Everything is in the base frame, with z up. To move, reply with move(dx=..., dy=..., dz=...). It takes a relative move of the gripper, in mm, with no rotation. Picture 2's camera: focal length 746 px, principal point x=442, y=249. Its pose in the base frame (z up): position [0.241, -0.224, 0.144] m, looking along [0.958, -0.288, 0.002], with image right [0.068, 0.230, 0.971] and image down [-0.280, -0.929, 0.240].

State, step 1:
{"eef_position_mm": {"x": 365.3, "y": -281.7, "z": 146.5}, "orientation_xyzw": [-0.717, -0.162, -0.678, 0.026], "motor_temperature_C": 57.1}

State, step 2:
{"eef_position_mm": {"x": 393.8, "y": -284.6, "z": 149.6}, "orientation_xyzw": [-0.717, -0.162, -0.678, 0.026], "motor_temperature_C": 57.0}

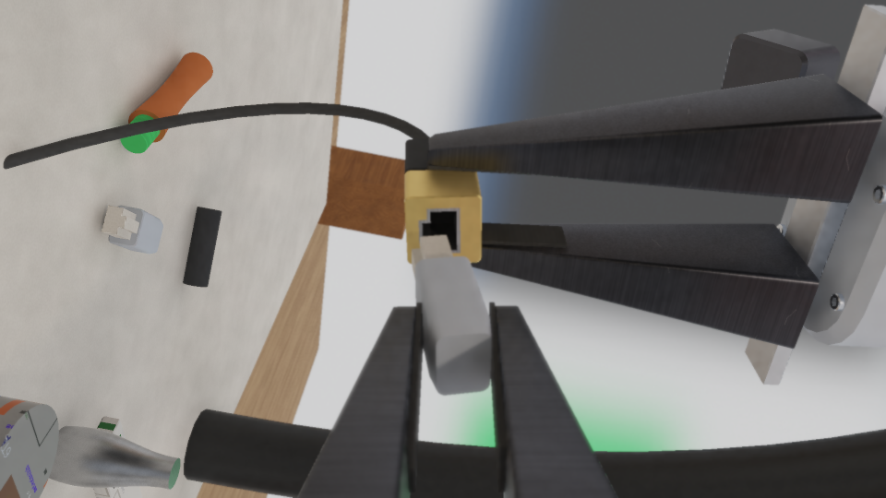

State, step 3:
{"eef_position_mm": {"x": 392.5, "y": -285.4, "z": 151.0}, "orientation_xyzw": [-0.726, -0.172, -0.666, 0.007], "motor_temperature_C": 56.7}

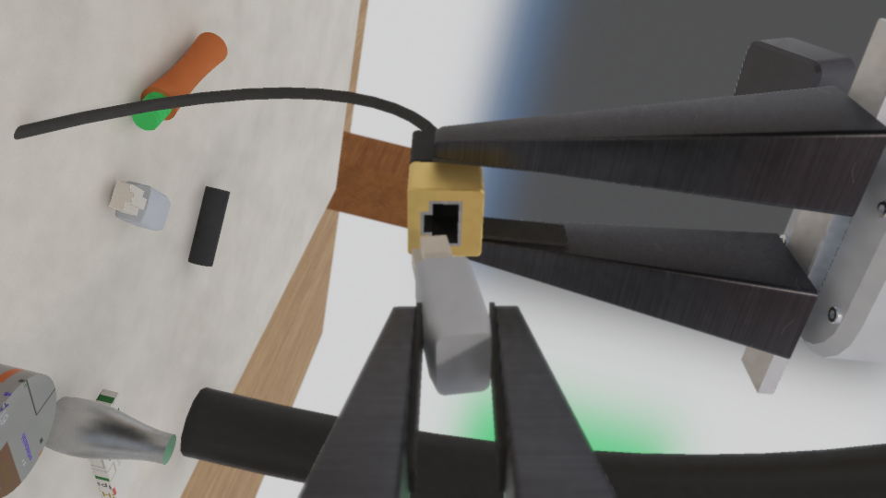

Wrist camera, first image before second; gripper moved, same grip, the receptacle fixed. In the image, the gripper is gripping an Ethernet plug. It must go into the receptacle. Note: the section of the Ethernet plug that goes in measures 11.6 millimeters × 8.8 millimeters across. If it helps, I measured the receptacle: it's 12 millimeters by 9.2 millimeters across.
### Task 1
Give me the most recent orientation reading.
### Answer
[-0.726, -0.172, -0.666, 0.007]
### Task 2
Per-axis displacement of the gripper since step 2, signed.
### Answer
{"x": -1.3, "y": -0.8, "z": 1.4}
